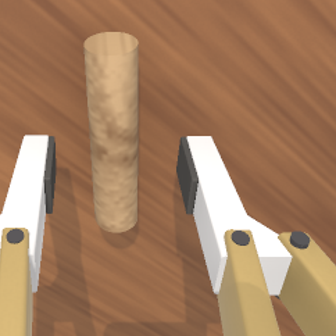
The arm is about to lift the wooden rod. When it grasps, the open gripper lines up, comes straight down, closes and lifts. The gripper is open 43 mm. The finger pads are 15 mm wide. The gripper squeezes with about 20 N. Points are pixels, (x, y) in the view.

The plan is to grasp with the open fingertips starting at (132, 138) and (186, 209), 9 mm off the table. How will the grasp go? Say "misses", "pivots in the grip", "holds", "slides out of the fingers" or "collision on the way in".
collision on the way in
